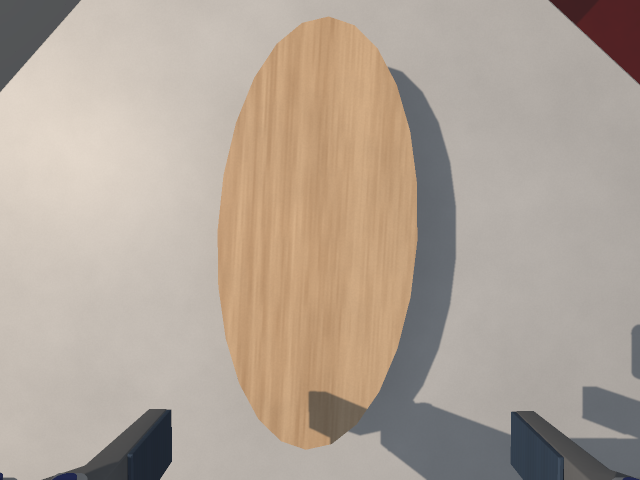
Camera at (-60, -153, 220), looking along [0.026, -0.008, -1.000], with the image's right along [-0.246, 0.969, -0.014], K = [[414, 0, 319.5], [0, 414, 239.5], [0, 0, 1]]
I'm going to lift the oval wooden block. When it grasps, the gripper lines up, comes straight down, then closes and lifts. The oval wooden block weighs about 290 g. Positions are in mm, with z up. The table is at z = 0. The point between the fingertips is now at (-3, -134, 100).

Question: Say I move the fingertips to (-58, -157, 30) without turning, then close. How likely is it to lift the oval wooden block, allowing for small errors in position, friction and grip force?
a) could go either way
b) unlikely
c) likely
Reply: c
